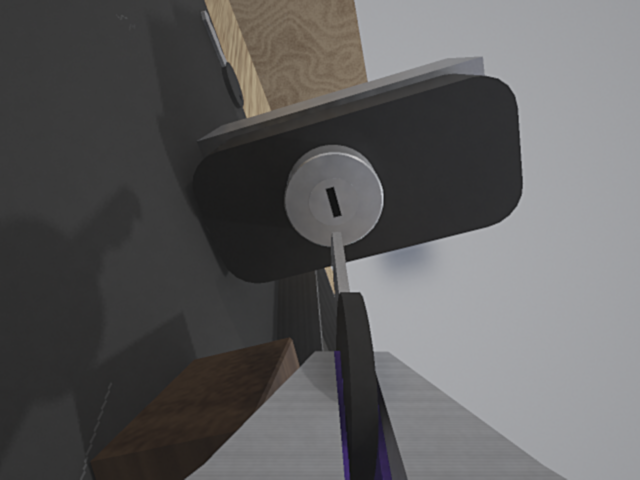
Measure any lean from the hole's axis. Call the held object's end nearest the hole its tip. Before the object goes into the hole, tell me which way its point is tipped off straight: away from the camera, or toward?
Toward
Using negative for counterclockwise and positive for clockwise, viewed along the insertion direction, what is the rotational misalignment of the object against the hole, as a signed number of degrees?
+16°
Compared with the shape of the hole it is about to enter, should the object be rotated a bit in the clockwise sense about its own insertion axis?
No
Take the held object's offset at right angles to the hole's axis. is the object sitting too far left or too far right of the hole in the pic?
too far left
